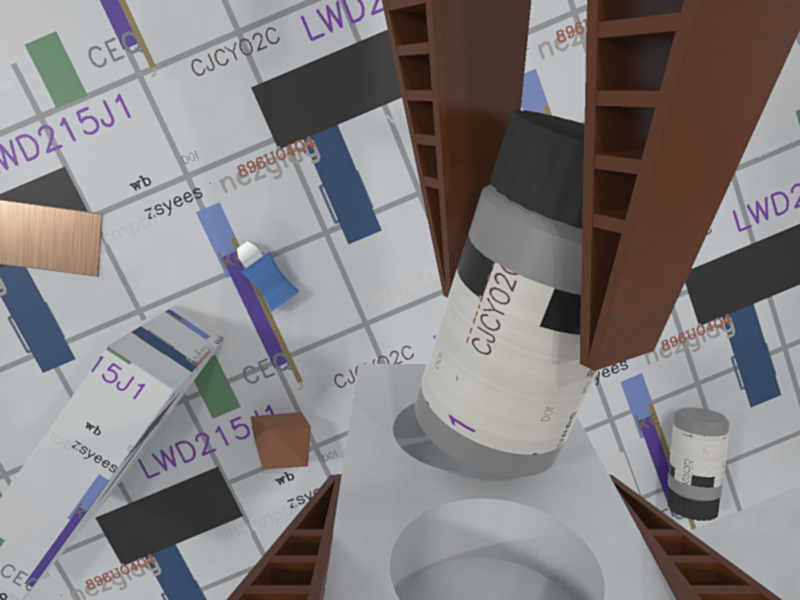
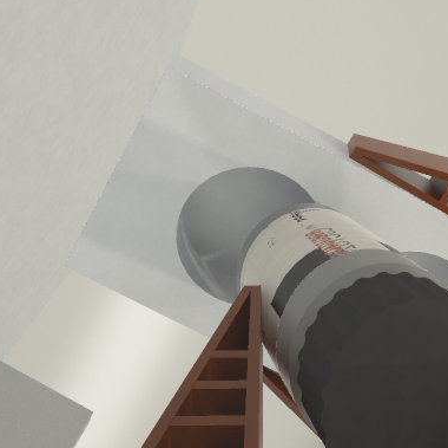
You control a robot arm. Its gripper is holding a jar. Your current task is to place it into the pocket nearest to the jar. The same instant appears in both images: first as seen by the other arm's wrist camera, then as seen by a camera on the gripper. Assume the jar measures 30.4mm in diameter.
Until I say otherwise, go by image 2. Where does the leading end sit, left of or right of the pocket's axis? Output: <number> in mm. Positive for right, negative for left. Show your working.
Leading end at (302, 269), pocket at (250, 238)
Gap along the axis ≈ 6.9 mm
Pushed straight in, it lands at (300, 255)
Its miss has a component of 49.9 px right
Scale that way ≈ 4.36 px/mm
Offset = 49.9 / 4.36 = 11.4 mm
Answer: 11.4

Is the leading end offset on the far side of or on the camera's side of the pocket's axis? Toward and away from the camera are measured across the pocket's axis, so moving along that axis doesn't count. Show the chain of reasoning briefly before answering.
Image 2: leading end at (302, 269), pocket at (250, 238)
Image 1: leading end at (483, 430), pocket at (467, 428)
Let g be the gap along the axis, d the offset away from image 2's camera, and s the offset to the right in image 2
s ≈ 11.4 mm
In image 2 it looks 6.2 mm out along the axis: 0.41 g + 0.91 d - 0.08 s = 6.2
In image 1 it looks -0.2 mm out along the axis: 0.86 g - 0.31 d - 0.4 s = -0.2
Solving: g = 6.8 mm, d = 4.8 mm
Answer: far side

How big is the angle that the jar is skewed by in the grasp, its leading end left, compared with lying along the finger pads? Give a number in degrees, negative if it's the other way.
13

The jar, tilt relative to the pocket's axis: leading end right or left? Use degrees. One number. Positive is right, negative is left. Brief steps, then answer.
Leading end at (302, 269)
50 mm back along its center line: (389, 366)
If it were straight, that would be at (319, 420)
The difference has a component of 72.6 px right
At about 6.59 px/mm, that's 72.6 / 6.59 = 11.0 mm
Its back end leans asin(11.0 / 50) = 13° that way, so its leading end points left
Answer: -13

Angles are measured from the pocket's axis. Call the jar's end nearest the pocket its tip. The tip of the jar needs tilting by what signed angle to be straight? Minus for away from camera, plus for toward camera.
+9°

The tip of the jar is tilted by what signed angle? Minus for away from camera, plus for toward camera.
-9°
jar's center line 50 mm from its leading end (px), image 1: (572, 201)
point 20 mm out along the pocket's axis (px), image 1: (470, 348)
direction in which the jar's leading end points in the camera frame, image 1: [-0.24, 0.87, 0.42]
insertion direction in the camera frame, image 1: [0.00, 0.94, 0.33]
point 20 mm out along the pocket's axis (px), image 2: (248, 279)
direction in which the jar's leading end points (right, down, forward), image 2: [-0.19, -0.05, 0.98]
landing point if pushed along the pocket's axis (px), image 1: (482, 459)

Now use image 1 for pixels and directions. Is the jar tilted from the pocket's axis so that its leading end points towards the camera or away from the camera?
away

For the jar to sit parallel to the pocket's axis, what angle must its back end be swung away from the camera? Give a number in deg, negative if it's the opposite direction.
5
